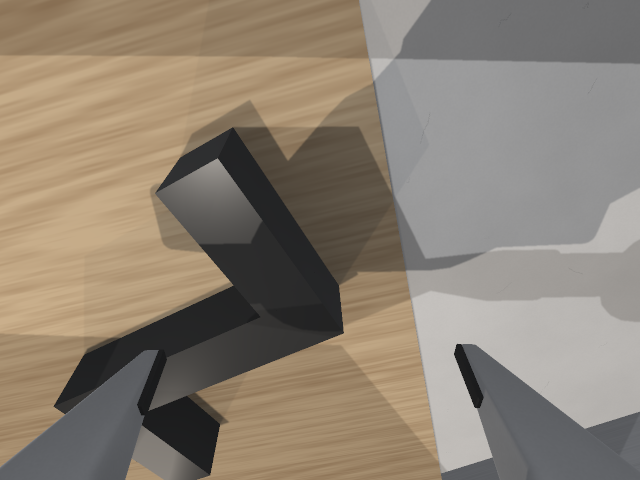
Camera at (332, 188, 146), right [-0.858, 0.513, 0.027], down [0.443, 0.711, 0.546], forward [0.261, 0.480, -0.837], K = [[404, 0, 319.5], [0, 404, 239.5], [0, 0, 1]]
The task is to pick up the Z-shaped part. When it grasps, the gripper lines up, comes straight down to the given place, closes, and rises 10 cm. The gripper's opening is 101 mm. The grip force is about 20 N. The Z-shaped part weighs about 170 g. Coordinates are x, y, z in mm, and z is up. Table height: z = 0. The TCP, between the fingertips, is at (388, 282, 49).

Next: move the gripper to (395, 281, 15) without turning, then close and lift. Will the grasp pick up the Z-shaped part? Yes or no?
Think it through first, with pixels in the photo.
Open fingertips: (176, 295) and (414, 292)
Their height above the table: 15 mm
Way in: clear.
The fingers overlap it by 15 mm from their tips.
Width at the pads: 29 mm
Once gripped, the pads press on it about 25° from head-on.
Weight: about 170 g
Center of mass: (197, 345), 51 mm horizontally from the middle of where it's gripped
The pads can hold that.
Answer: Yes

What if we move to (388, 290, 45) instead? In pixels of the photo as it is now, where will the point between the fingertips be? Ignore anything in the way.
(323, 356)

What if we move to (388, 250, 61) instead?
(254, 321)

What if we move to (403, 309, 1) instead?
(314, 318)

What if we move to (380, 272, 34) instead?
(317, 295)

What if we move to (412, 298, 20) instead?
(284, 341)

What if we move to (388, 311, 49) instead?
(352, 395)

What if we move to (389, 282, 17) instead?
(309, 292)
